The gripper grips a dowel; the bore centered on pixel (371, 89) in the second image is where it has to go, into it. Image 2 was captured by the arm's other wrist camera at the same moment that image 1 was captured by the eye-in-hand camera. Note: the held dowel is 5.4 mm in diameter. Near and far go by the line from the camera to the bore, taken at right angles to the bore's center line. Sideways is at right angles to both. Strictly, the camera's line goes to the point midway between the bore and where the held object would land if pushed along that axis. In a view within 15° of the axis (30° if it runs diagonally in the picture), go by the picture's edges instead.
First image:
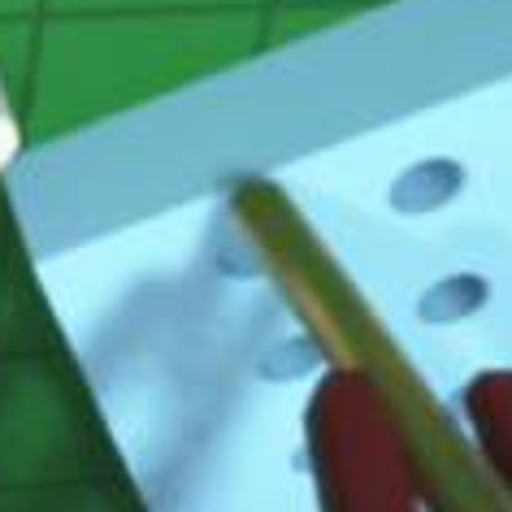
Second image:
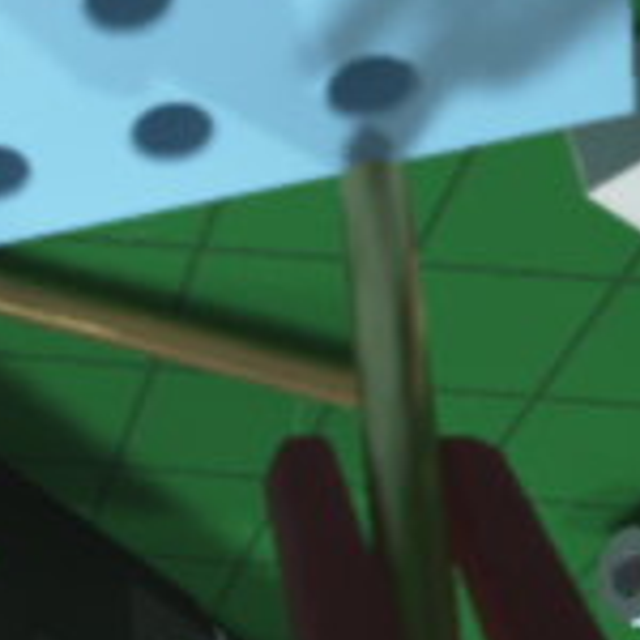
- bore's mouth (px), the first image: (256,256)
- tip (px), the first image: (258,205)
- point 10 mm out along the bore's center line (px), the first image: (295,332)
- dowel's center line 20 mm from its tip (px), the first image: (362,353)
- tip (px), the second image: (372,180)
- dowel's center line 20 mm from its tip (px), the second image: (394,387)
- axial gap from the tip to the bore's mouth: 2.3 mm
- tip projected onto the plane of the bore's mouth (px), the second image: (368,159)
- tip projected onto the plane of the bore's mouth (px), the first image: (249,188)
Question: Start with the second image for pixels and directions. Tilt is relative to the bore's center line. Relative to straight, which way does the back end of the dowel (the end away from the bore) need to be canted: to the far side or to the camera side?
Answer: Camera side
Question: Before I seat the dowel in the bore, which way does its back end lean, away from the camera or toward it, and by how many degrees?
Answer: Away from the camera, by 3 degrees.
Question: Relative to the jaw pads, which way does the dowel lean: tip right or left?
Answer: right
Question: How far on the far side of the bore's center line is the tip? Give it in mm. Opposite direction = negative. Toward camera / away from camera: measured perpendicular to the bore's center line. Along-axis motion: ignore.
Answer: +8.3
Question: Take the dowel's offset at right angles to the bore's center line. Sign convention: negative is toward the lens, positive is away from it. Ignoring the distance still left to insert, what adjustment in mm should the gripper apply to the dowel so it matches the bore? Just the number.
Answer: -8.3
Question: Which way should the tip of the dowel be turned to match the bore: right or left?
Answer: Left
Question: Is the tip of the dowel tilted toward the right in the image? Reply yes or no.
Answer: yes
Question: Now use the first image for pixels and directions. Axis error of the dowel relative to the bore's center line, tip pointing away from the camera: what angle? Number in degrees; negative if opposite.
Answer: +2
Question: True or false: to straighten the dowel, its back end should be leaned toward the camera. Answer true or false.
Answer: false
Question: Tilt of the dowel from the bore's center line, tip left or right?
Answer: left
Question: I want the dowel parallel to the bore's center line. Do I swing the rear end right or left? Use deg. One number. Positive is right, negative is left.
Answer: -5
